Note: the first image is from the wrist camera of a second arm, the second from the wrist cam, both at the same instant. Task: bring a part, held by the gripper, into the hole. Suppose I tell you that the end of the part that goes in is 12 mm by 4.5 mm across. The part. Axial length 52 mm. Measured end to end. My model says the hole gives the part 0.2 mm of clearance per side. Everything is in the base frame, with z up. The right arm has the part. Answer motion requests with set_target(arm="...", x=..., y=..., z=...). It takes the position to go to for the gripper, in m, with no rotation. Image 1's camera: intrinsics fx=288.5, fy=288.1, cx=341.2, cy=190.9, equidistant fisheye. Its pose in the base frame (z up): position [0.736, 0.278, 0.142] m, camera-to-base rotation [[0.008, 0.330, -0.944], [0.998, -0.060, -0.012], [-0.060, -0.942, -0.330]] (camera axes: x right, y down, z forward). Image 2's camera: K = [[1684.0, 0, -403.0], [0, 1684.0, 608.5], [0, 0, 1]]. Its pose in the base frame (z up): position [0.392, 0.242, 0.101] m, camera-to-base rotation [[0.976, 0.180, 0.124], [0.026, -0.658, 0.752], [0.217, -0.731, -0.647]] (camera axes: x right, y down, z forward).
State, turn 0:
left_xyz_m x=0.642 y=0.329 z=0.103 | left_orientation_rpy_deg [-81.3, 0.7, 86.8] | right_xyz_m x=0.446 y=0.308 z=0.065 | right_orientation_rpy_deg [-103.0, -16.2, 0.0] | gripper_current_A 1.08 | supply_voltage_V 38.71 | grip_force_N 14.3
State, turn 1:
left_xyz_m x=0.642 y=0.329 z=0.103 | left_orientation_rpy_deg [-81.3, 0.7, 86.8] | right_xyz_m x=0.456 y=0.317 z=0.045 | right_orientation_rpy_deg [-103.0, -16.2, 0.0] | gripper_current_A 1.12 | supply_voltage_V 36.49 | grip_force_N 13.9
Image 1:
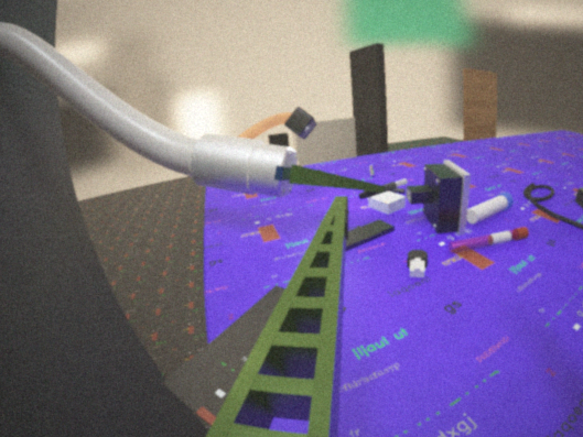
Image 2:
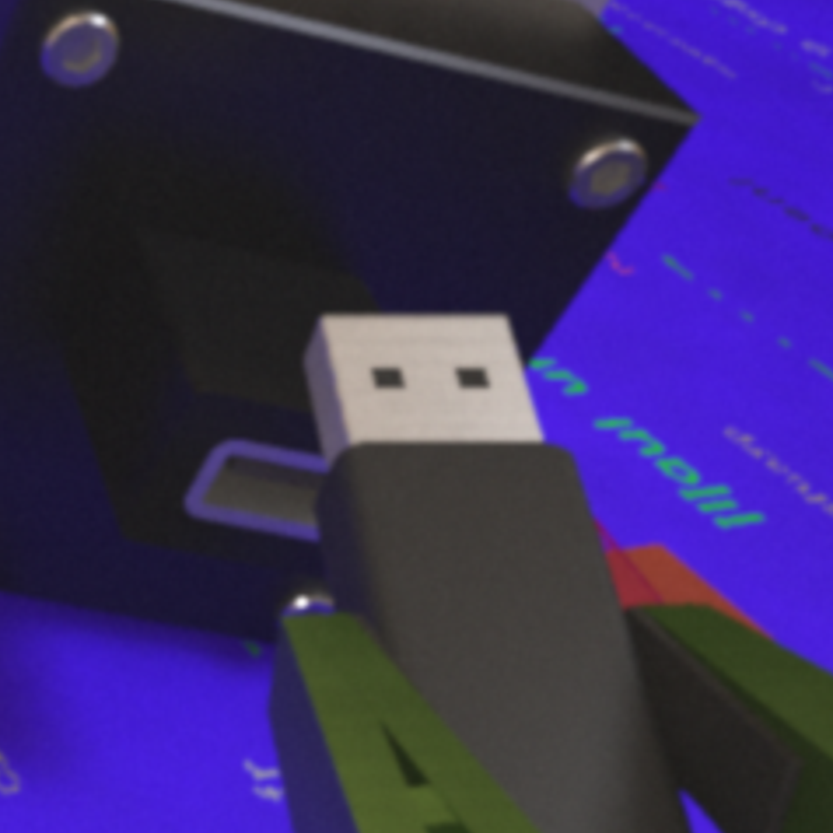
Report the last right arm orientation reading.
[-103.0, -16.2, 0.0]
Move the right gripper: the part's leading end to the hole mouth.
set_target(arm="right", x=0.457, y=0.319, z=0.030)
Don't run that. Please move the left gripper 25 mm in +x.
set_target(arm="left", x=0.667, y=0.329, z=0.103)
